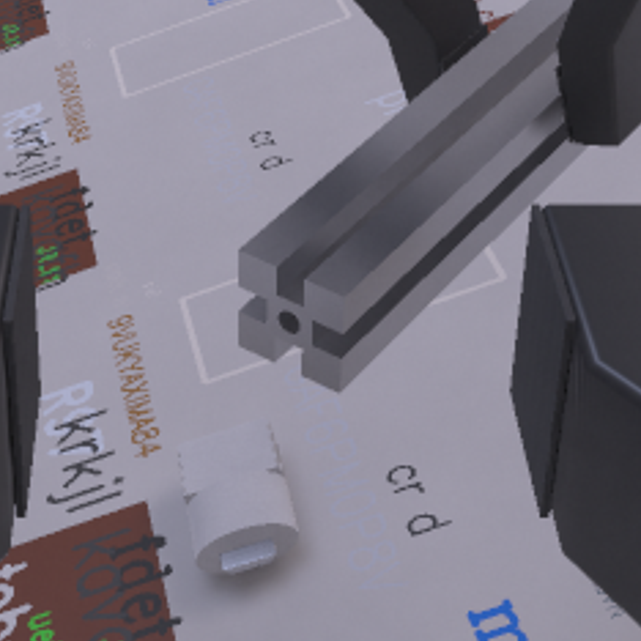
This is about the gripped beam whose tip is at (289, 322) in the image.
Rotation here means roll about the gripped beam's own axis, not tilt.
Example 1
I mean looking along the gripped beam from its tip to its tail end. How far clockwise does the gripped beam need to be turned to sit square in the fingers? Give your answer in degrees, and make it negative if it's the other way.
-18
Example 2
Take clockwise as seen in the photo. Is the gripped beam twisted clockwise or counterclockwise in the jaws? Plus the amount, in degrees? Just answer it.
Clockwise, 18 degrees
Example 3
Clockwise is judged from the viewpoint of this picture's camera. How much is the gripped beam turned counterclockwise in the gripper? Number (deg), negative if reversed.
-18
